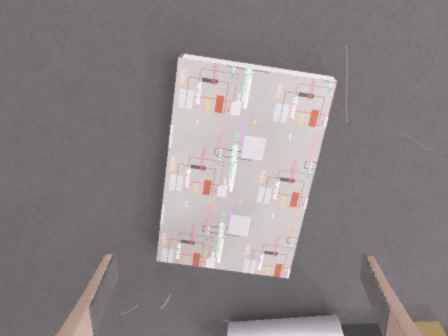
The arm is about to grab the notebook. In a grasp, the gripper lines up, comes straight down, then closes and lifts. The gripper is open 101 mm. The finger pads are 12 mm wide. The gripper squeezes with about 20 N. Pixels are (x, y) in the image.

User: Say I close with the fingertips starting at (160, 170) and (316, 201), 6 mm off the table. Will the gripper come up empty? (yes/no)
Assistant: no
